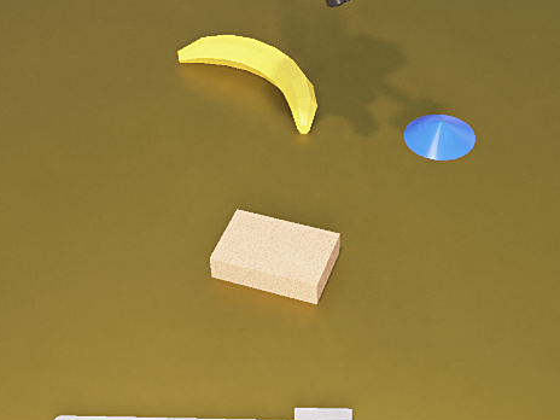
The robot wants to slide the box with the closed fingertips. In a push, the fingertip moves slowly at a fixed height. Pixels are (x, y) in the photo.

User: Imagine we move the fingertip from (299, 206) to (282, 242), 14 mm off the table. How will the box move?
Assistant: It slides along with almost no turn.
